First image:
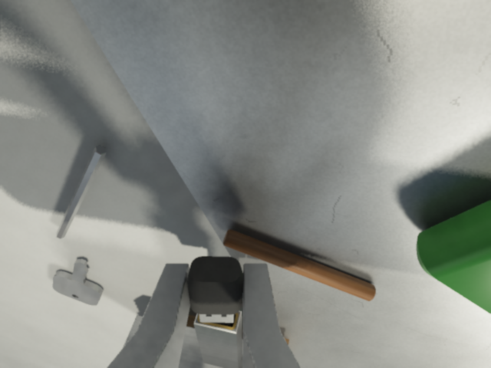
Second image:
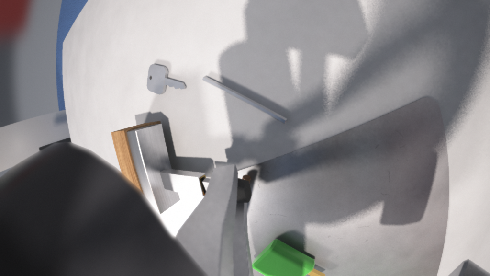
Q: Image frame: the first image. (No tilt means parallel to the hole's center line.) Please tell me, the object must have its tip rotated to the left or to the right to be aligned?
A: To the right.
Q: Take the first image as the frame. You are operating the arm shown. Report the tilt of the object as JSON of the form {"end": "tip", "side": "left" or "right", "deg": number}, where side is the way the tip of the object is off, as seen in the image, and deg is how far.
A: {"end": "tip", "side": "left", "deg": 2}
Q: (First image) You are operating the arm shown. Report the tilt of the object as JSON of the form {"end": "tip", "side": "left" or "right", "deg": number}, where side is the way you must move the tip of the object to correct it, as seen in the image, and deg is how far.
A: {"end": "tip", "side": "right", "deg": 2}
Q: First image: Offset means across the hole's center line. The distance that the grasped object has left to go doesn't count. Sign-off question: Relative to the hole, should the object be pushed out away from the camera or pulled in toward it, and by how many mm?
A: Out away from the camera, 1 mm
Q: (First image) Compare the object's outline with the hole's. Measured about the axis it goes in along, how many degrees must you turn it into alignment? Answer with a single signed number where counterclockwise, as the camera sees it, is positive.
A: -13 degrees
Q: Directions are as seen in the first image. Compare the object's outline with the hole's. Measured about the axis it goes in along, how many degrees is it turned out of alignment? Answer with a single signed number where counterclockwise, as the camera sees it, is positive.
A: +13 degrees
